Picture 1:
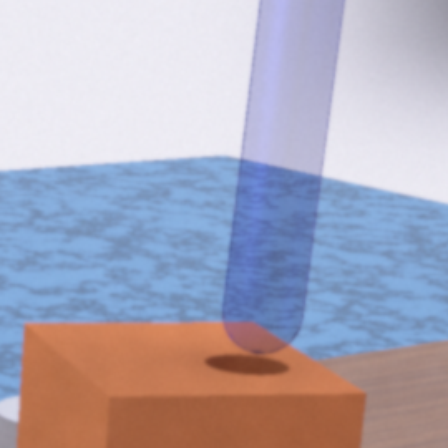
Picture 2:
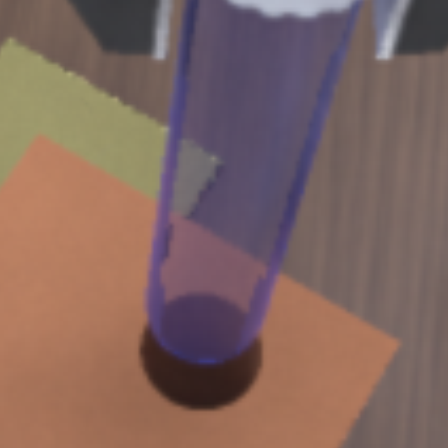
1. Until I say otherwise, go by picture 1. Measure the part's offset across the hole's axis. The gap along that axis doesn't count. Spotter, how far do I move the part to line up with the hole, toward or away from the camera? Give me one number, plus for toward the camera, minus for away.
+2 mm
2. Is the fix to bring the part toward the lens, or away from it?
Toward the lens, 2 mm.
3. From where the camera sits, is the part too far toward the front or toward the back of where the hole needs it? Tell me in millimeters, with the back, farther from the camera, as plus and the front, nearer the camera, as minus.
+2 mm
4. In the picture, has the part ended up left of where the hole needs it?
No
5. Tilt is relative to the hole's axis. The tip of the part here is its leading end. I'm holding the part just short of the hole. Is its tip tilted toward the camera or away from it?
Toward the camera.
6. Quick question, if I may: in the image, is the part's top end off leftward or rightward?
It is off 2° rightward.
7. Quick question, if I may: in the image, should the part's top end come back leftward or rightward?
It should come back 2° leftward.
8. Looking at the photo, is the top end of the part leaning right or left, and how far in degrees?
Right, 2°
